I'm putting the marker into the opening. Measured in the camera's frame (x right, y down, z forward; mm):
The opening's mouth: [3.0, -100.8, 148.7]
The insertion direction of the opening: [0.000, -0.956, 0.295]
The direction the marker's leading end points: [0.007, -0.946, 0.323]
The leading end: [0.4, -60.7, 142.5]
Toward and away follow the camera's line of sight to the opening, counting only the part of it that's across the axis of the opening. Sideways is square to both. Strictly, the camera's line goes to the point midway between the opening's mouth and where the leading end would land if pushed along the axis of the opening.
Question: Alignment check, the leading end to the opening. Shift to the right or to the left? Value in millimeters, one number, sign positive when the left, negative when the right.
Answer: -3
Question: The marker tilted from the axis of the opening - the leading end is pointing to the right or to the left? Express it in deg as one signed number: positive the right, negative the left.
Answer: 0
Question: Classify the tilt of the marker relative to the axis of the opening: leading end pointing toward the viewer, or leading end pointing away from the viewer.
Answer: away
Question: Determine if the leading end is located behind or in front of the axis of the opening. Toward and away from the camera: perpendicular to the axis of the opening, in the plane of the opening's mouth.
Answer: behind
